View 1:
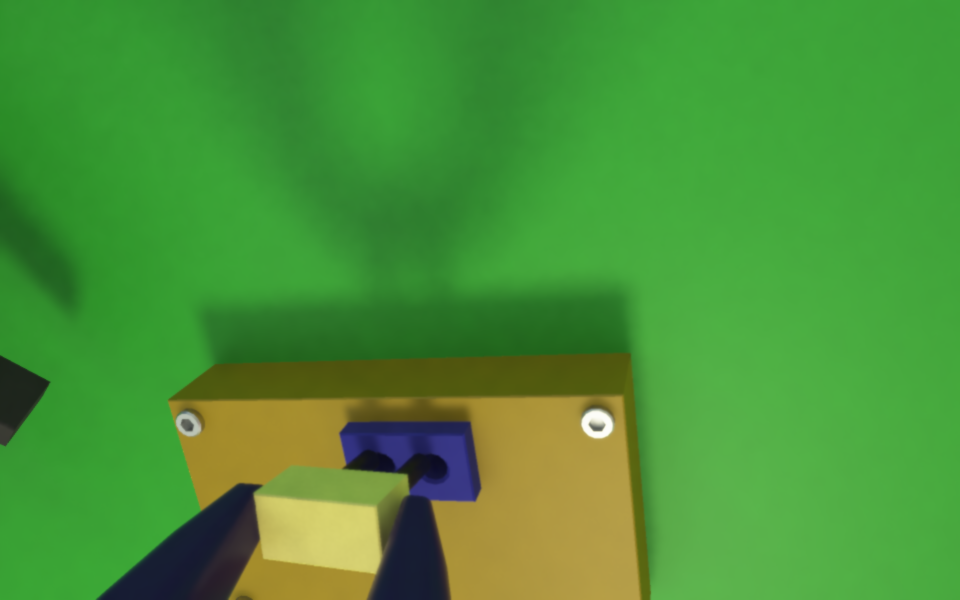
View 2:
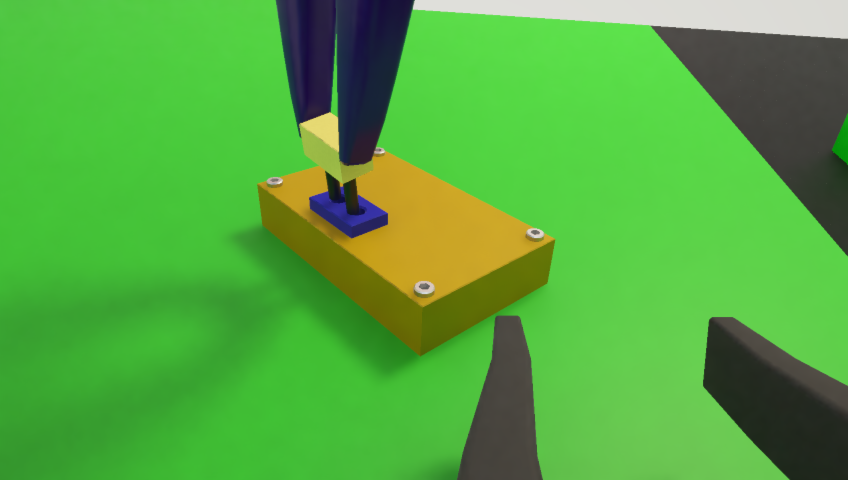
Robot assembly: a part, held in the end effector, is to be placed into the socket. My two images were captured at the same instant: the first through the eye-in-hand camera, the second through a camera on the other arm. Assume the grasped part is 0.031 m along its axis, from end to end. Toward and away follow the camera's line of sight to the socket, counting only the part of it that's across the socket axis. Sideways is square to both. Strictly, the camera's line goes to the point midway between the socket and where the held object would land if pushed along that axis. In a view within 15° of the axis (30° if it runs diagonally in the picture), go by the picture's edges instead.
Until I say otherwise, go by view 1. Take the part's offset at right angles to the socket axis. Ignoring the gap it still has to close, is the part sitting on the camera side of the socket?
Yes

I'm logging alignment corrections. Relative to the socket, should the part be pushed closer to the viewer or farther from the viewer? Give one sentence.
It should be pushed farther from the viewer.

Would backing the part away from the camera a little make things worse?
No

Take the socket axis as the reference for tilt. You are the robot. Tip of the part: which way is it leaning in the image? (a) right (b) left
a

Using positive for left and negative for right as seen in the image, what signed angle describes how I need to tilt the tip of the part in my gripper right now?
9°

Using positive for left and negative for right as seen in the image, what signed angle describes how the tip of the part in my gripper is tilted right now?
-9°

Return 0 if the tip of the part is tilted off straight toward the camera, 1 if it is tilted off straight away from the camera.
1

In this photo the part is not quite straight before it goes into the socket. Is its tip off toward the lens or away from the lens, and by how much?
Away from the lens, 4°

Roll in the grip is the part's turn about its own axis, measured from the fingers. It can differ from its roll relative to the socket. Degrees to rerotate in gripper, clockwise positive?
+5°

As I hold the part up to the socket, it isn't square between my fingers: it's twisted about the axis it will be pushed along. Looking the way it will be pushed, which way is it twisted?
Counterclockwise

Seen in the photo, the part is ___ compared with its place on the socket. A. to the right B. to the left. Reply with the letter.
B
